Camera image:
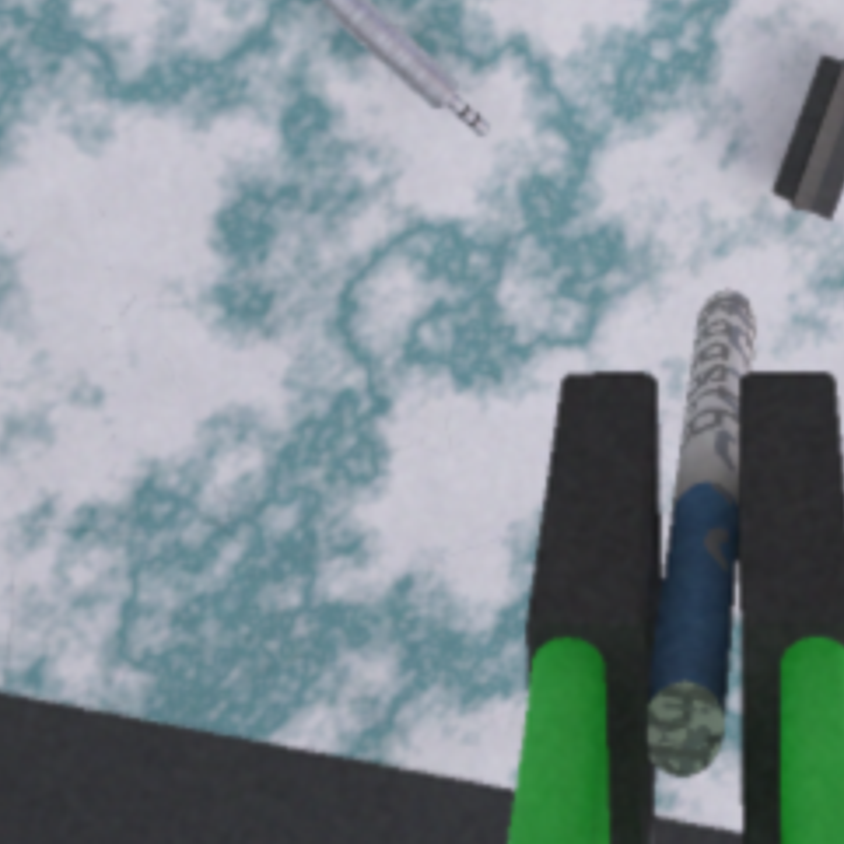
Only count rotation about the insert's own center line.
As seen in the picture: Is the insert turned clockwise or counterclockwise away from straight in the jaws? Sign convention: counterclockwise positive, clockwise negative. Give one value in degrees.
-7
